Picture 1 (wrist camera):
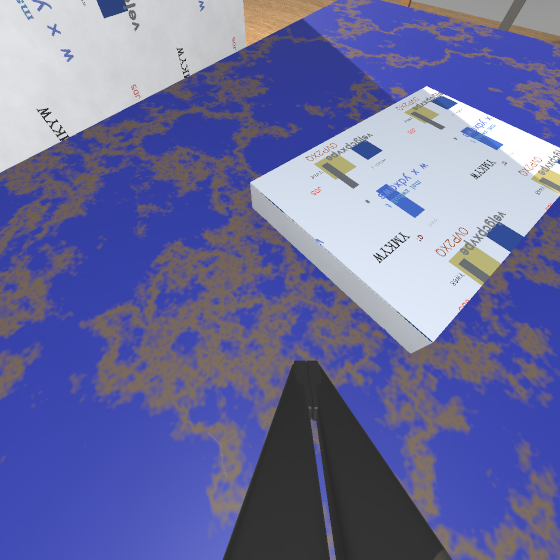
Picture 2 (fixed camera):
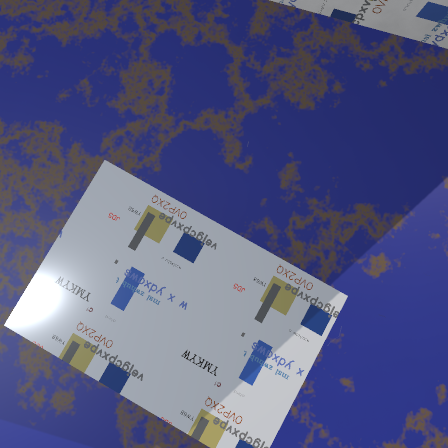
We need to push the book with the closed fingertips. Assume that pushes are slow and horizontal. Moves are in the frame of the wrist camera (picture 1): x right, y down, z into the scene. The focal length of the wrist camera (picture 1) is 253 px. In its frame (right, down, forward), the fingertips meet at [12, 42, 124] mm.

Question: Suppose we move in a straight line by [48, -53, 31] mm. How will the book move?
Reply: It slides along with almost no turn.

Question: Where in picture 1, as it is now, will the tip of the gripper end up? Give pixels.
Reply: [379, 262]
